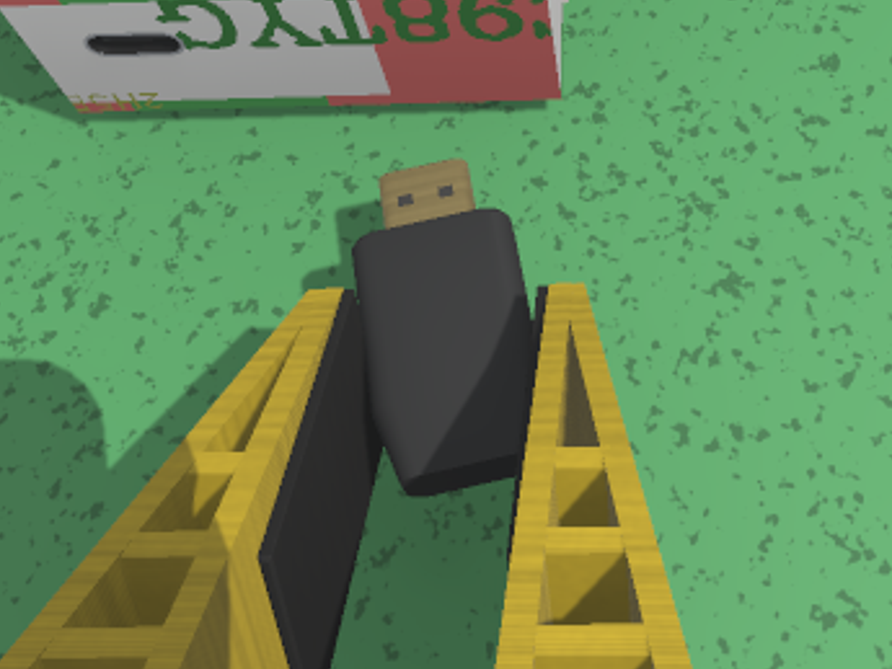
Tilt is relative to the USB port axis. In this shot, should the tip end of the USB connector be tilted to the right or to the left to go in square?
It should be tilted to the right.
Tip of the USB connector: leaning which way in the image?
Left
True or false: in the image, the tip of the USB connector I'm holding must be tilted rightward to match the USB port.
True
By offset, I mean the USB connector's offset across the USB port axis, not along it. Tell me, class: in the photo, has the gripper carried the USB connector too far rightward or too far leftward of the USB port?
It has carried it too far rightward.
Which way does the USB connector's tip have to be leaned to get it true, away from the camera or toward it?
Toward
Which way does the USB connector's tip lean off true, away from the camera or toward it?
Away
